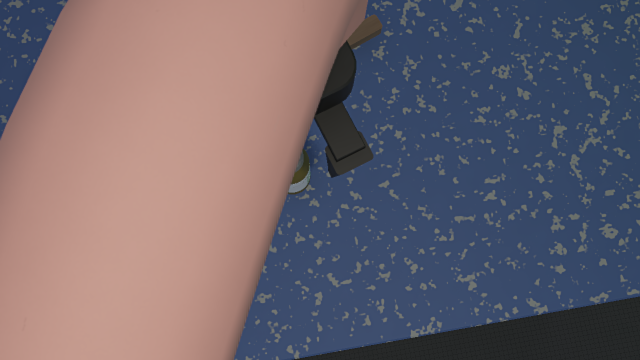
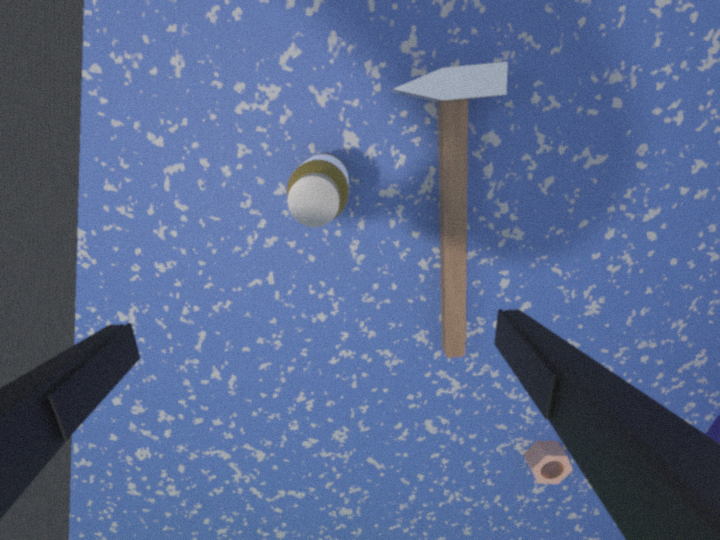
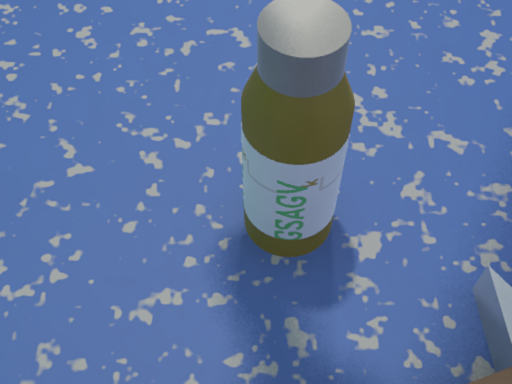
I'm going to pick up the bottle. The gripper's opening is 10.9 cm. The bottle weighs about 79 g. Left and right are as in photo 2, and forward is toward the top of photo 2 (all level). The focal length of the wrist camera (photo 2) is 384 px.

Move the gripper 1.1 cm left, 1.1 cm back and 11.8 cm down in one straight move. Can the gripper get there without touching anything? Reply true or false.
true
